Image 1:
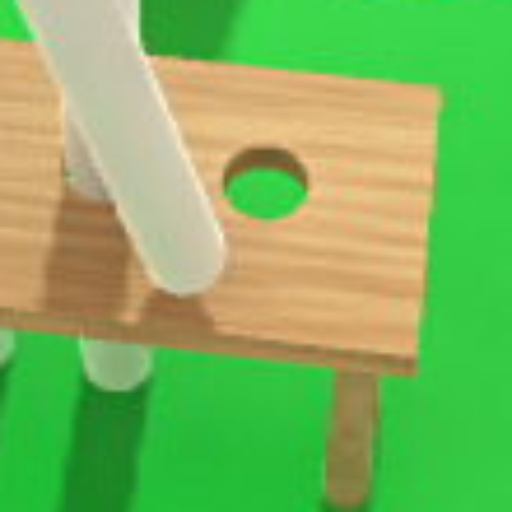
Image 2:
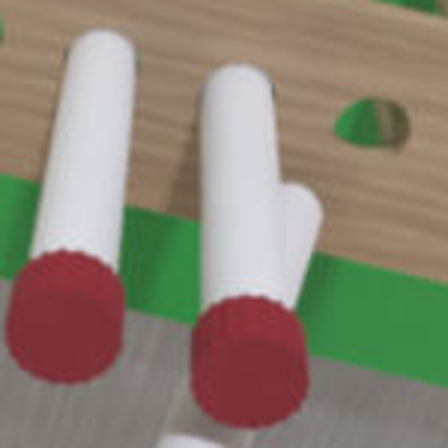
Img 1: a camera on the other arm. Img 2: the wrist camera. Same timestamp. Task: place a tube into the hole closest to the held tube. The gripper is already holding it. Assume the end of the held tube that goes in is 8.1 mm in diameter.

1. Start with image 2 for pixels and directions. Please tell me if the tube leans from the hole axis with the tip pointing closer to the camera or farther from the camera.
Farther
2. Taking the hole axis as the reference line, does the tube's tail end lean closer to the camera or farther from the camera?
Closer
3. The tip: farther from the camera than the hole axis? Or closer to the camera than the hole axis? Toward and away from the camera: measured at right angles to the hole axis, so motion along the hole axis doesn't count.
Farther
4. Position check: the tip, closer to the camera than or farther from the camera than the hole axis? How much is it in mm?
Farther, 7.4 mm
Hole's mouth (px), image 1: (265, 182)
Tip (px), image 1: (188, 262)
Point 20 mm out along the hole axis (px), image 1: (269, 72)
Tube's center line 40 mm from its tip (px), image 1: (83, 31)
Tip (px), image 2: (289, 210)
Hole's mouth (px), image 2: (371, 131)
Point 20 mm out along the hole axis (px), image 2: (390, 219)
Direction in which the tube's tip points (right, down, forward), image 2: [0.33, -0.51, 0.79]
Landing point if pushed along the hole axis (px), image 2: (288, 199)
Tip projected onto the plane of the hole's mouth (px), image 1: (188, 274)
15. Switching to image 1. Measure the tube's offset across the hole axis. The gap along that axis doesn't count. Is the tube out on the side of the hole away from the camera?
No
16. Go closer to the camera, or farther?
Farther.
